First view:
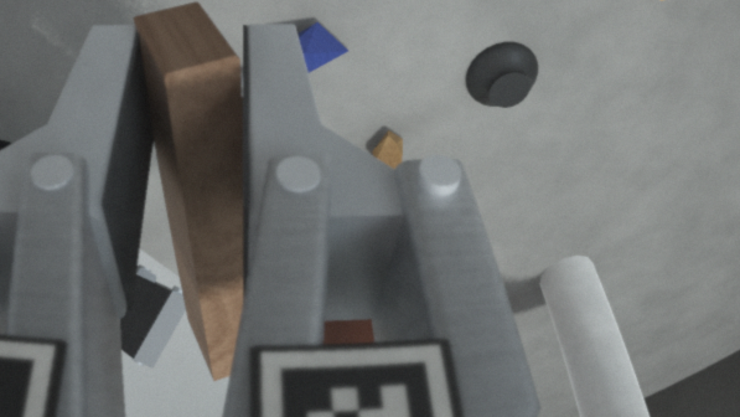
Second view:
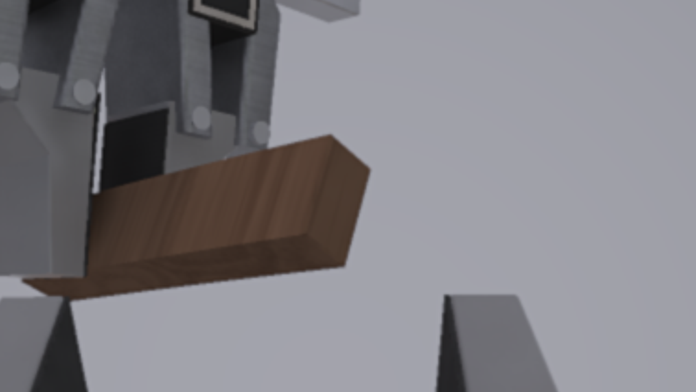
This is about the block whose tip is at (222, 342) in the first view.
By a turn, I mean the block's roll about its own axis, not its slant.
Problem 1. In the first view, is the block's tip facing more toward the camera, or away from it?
Away
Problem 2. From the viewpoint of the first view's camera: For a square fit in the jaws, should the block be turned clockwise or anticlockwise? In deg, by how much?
21° clockwise
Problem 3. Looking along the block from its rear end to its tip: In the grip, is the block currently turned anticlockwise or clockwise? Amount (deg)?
21° anticlockwise
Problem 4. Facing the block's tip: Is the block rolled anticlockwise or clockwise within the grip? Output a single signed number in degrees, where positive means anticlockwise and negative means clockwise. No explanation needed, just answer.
-21
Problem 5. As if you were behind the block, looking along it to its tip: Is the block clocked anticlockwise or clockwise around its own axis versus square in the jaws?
Anticlockwise
